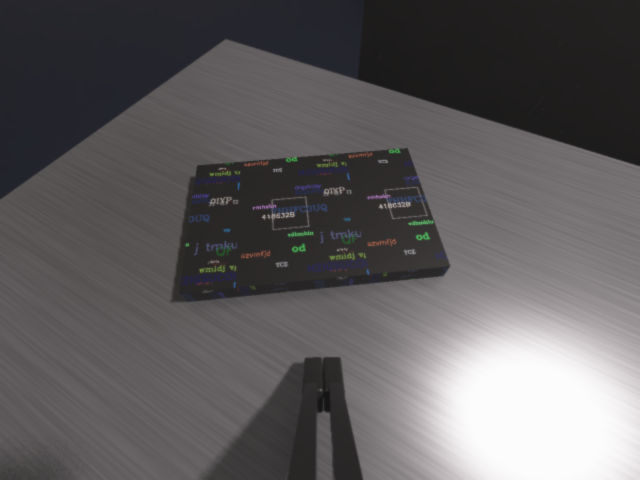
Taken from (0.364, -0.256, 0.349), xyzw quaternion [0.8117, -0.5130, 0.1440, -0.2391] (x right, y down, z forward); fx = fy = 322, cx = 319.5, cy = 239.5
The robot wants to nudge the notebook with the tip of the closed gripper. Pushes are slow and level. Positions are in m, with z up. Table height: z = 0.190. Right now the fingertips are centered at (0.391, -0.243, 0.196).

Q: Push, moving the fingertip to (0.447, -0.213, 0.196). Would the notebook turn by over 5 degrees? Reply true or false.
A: false
